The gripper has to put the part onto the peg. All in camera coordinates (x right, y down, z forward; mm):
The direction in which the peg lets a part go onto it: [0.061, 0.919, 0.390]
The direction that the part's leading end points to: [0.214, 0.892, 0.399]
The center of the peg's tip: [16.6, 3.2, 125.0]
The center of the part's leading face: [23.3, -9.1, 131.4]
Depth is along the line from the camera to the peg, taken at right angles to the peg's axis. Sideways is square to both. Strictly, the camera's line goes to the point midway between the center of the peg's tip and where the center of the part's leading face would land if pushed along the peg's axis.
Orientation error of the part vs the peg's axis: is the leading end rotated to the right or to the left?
right

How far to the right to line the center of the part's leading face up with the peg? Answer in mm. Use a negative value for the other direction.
-5.6

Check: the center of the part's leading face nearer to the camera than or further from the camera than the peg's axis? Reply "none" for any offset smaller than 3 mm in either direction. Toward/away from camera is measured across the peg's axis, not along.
further

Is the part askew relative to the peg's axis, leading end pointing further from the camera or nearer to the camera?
further
